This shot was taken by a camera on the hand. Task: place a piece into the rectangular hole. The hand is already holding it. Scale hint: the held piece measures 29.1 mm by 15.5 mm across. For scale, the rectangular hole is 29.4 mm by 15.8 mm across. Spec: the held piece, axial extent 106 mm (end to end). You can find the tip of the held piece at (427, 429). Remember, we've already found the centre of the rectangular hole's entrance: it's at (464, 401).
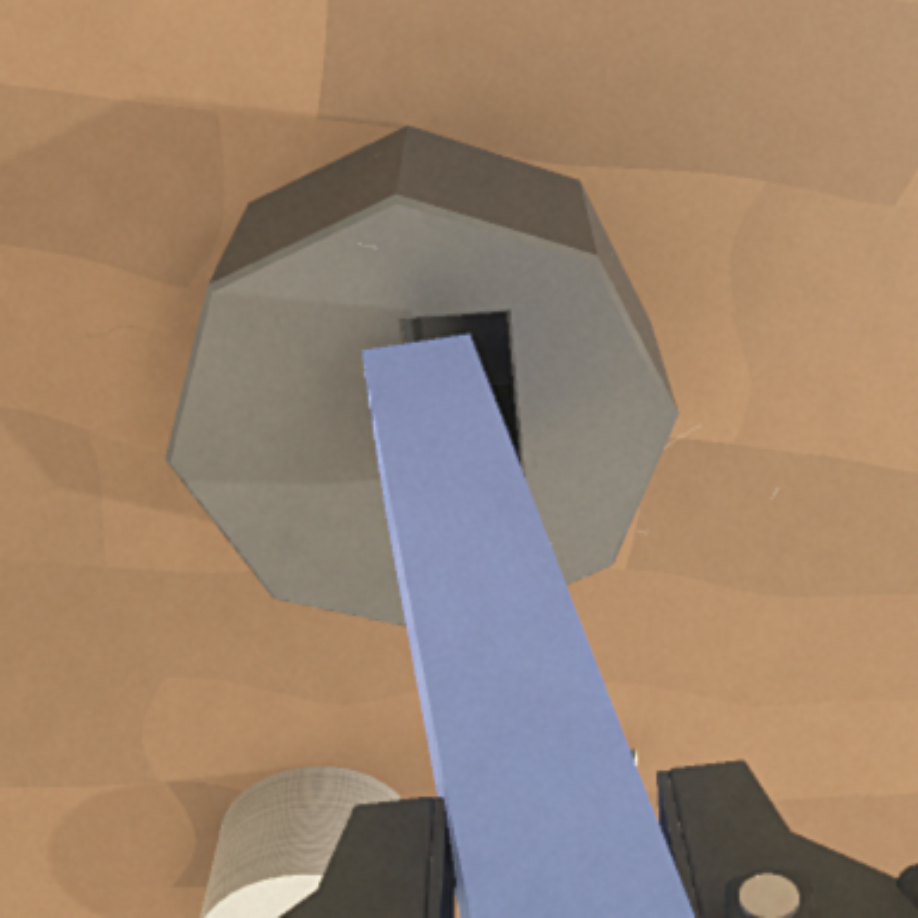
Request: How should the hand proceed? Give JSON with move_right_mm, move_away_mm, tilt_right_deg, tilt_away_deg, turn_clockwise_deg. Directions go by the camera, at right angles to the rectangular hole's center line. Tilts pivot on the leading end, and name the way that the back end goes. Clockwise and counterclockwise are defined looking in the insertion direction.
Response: {"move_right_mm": 5.4, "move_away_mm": -0.4, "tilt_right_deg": -9, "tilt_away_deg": 2, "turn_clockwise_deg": 0}

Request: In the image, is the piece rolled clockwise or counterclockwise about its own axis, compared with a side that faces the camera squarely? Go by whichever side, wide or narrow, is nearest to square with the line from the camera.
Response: clockwise
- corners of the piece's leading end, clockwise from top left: (361, 350), (469, 334), (487, 501), (387, 520)
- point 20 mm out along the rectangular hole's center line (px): (463, 469)
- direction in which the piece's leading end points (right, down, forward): [-0.28, -0.42, 0.86]
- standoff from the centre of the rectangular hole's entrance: 8.4 mm
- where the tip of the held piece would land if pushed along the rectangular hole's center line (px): (429, 402)
